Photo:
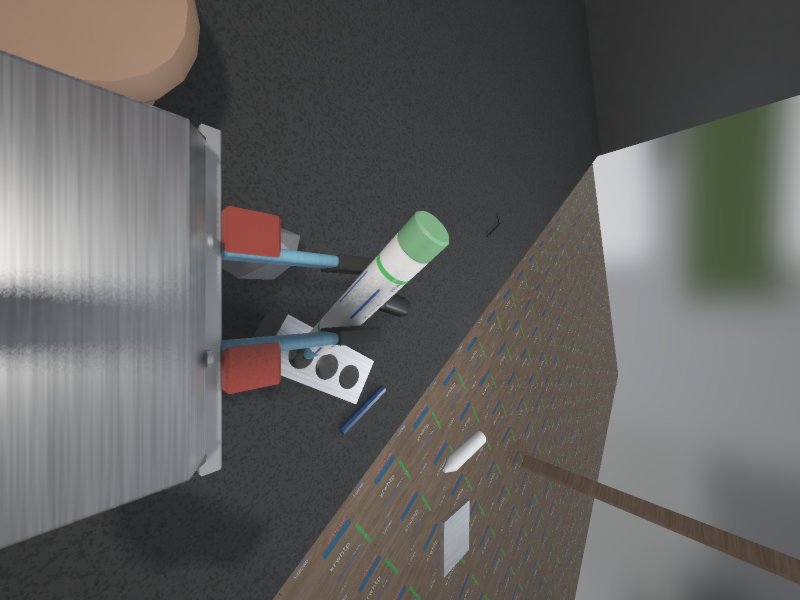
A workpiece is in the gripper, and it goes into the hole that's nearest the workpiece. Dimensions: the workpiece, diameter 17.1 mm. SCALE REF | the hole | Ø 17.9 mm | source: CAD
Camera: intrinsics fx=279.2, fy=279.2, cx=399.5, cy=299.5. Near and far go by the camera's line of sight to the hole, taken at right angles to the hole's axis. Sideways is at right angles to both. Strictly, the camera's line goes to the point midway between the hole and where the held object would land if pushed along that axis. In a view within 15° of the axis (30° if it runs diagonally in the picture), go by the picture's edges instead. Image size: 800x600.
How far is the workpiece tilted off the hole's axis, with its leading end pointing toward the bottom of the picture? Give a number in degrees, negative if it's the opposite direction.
29
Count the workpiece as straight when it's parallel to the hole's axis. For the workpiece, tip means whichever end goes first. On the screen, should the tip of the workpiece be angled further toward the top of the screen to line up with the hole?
Yes
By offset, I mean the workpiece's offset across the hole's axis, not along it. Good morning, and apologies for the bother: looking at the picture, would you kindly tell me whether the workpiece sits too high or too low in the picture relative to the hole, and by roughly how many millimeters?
Too low, by 2.3 mm
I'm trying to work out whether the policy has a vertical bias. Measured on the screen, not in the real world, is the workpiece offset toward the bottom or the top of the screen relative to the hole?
Bottom
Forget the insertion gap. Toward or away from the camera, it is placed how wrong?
Too far away from the camera
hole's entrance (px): (301, 355)
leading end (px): (303, 359)
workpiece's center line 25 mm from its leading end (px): (320, 342)
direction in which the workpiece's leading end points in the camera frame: [-0.60, 0.53, 0.60]
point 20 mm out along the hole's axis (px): (317, 359)
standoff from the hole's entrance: 1.5 mm
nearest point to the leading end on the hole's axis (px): (302, 355)
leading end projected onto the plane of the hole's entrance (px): (302, 359)
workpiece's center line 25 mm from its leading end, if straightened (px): (323, 366)
